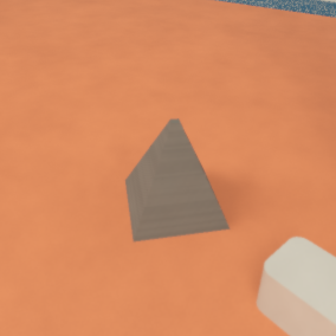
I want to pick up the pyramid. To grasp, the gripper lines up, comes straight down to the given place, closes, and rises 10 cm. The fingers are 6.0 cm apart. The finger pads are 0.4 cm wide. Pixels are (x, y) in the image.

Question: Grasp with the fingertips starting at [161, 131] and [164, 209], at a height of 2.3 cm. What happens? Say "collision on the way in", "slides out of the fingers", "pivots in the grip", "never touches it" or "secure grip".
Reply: secure grip
